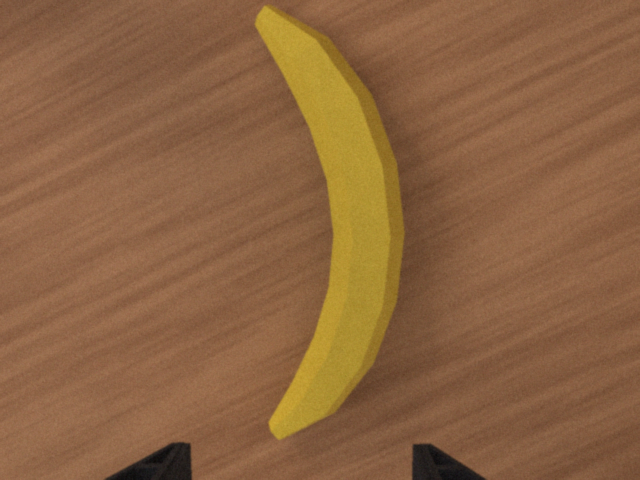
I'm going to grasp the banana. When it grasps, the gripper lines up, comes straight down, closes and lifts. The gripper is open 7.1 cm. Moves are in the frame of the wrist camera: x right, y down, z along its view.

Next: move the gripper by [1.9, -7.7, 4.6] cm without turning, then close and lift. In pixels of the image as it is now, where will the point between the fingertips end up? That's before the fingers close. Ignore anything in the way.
[350, 230]

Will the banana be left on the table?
No.

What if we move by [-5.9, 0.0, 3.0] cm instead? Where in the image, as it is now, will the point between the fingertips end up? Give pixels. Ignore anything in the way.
[150, 430]
